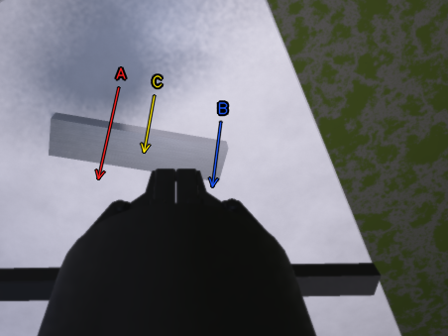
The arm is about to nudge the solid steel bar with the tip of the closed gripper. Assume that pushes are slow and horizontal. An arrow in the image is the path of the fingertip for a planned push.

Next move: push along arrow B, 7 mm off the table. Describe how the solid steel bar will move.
It slides, and turns clockwise by about 30° (seen from above).
